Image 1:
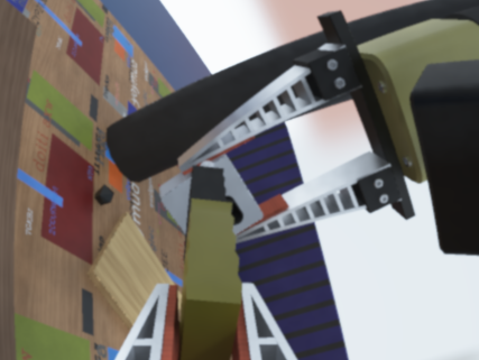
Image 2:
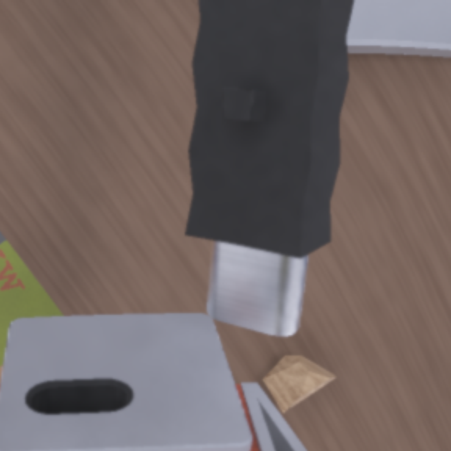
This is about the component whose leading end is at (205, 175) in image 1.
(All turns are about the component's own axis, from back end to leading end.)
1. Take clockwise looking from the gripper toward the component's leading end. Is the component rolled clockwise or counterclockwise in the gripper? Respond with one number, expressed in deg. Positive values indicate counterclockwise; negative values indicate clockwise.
-6
